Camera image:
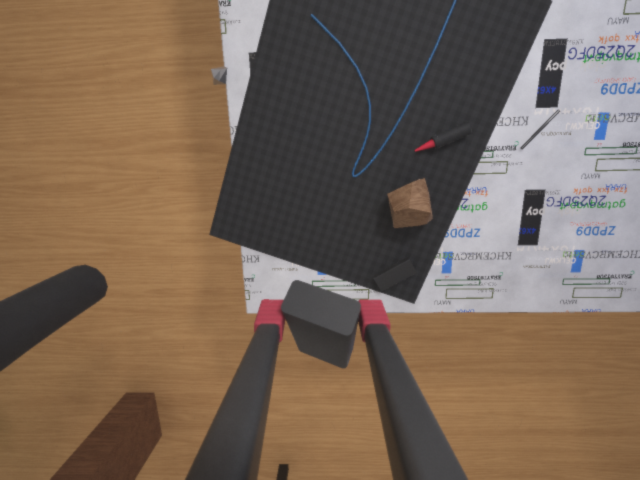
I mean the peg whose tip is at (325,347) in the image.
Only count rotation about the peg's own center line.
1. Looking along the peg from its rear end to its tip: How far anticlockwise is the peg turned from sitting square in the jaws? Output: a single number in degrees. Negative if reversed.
-22
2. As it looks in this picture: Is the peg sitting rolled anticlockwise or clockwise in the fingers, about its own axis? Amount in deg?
22° clockwise
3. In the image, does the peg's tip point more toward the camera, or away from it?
Away
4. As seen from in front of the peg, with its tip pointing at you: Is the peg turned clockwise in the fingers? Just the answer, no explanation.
No
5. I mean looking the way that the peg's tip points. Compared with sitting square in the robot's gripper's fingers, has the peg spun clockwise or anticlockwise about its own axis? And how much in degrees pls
22° clockwise
